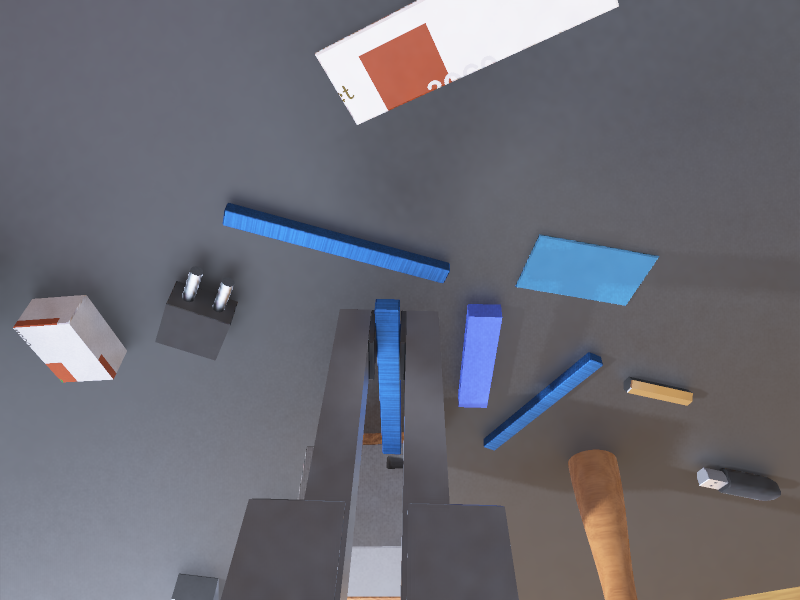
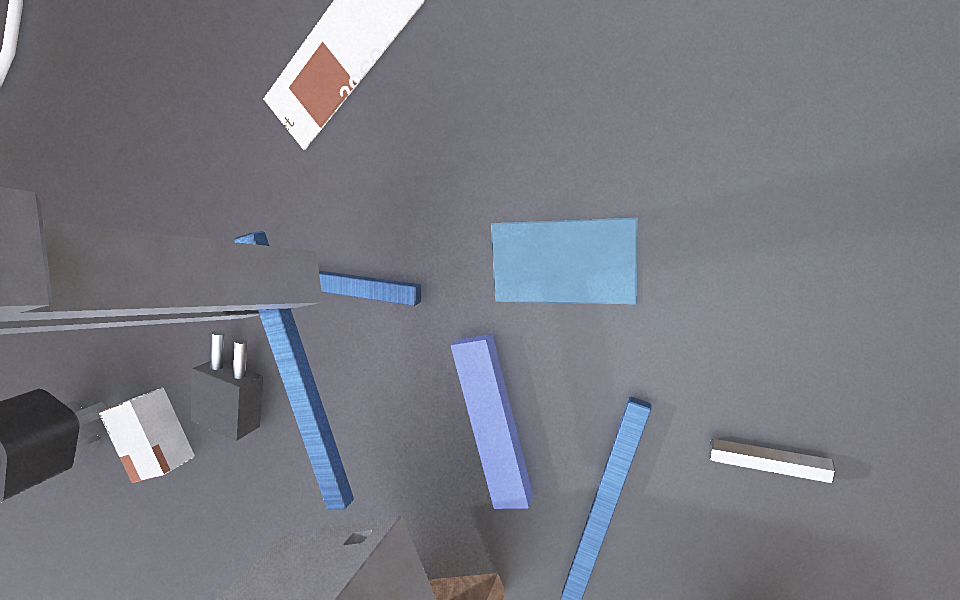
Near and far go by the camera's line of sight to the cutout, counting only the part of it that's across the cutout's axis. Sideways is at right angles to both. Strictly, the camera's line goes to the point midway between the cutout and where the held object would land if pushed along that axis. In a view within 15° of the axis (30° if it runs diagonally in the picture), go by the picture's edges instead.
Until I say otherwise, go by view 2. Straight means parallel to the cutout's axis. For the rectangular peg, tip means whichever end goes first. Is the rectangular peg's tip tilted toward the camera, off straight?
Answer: No.
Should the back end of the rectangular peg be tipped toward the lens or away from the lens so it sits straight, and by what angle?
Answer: Away from the lens, 7°
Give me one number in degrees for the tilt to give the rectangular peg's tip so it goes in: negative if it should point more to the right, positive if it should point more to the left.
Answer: -4°
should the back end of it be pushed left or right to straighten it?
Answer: left
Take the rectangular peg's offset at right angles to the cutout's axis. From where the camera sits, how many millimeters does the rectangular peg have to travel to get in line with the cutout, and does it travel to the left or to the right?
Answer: 0.7 mm, to the right
